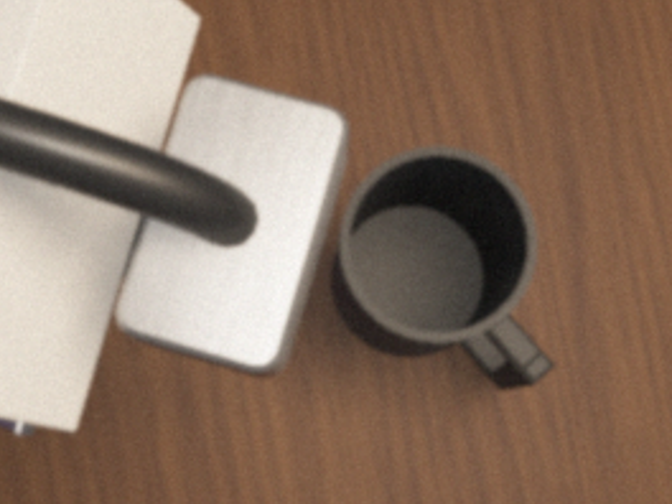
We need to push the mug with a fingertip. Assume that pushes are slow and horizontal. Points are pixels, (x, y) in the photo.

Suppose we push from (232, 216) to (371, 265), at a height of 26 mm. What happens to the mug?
It slides along with almost no turn.
